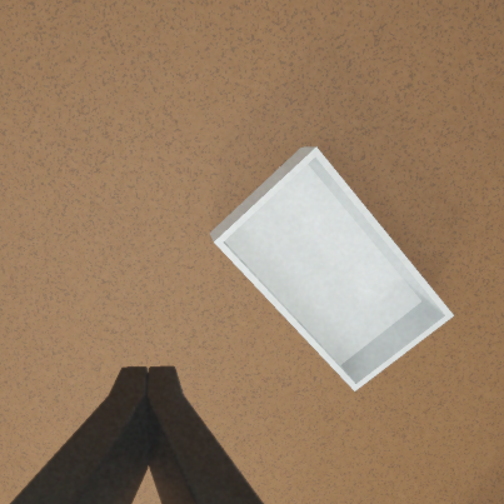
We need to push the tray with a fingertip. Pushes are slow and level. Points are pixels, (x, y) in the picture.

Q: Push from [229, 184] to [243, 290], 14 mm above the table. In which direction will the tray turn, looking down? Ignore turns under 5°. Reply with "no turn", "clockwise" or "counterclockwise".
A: counterclockwise
